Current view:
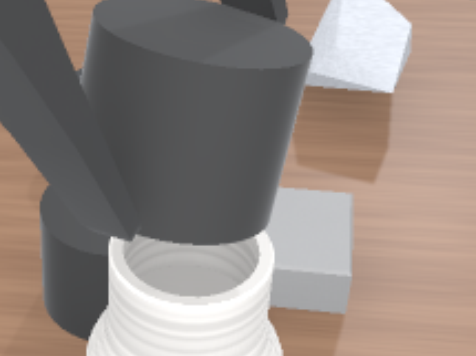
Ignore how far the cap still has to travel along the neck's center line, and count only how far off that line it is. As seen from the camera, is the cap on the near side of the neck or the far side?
near
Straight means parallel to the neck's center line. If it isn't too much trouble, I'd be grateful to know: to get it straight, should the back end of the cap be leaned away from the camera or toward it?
Toward
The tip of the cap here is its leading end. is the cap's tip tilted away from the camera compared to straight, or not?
no
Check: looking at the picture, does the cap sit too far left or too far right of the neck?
Too far left
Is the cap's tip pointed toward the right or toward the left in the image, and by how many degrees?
Toward the left, 9°
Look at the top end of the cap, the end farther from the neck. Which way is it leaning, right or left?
Right
